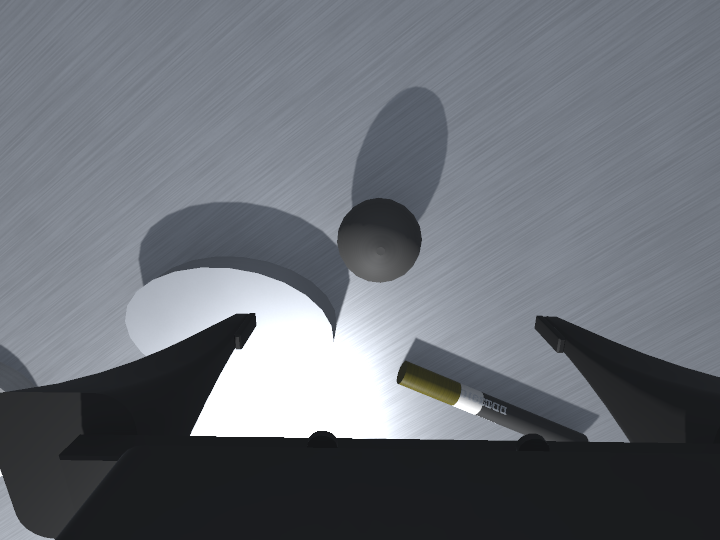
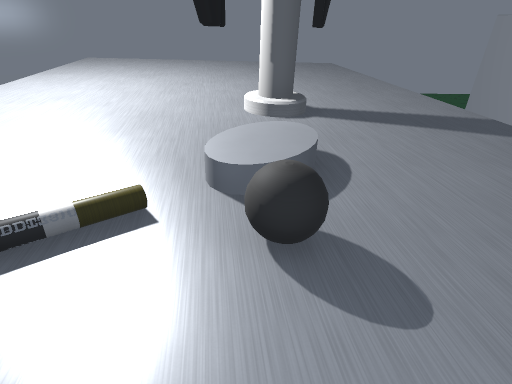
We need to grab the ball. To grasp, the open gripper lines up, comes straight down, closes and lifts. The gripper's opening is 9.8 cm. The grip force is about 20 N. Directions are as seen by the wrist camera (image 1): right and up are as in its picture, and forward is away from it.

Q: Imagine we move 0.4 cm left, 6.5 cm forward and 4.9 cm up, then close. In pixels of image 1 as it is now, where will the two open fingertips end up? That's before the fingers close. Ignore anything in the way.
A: [282, 210] and [470, 211]

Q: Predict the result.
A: It slips out as the fingers close.

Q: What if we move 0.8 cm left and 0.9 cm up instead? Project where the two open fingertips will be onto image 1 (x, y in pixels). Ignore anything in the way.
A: [233, 294] and [512, 296]

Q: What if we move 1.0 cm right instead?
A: [284, 319] and [563, 321]

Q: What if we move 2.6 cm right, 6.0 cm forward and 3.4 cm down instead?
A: [339, 370] and [532, 373]

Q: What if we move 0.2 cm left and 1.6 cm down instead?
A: [252, 363] and [530, 367]

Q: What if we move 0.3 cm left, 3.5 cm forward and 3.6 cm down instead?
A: [271, 389] and [492, 392]

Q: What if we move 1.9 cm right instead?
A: [310, 319] and [589, 321]

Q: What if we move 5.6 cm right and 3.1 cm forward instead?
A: [404, 310] and [632, 312]

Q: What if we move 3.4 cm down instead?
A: [256, 413] and [534, 417]
